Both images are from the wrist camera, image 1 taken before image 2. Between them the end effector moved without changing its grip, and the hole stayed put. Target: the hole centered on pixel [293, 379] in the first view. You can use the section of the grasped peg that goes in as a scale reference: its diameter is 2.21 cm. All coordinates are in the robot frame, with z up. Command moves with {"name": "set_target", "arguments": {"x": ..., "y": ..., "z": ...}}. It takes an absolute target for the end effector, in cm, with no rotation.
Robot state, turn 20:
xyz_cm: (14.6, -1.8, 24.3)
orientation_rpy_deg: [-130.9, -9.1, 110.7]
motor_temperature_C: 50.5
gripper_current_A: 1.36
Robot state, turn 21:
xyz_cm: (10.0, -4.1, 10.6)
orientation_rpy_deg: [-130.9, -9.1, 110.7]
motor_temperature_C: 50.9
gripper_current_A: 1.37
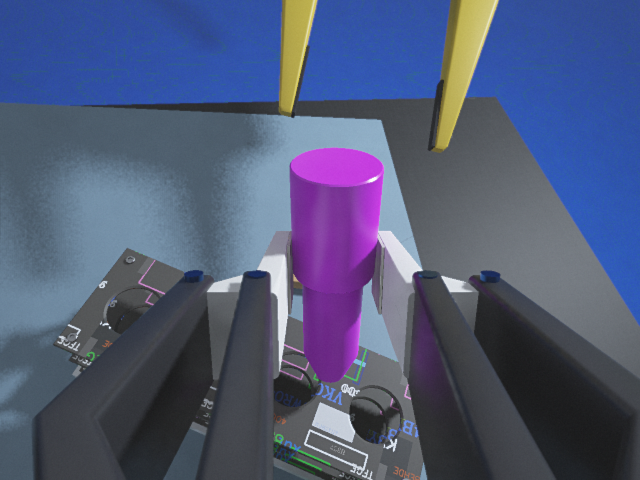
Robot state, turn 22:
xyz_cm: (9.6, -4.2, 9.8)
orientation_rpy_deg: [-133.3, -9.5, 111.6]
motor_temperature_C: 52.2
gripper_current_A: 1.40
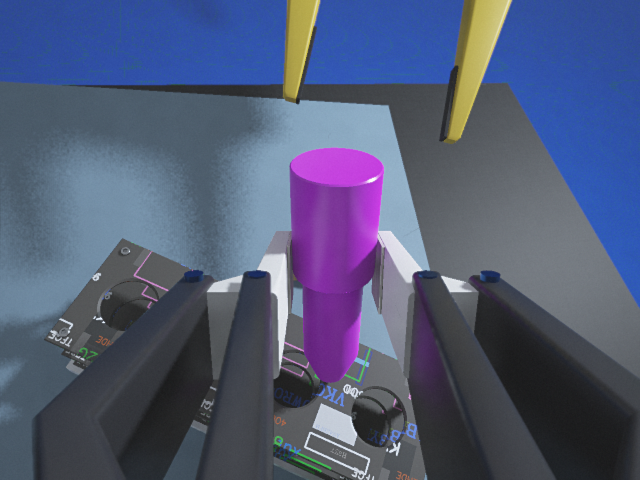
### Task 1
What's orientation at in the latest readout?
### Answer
[-133.3, -9.5, 111.6]
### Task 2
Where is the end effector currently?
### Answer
(9.6, -4.2, 9.8)
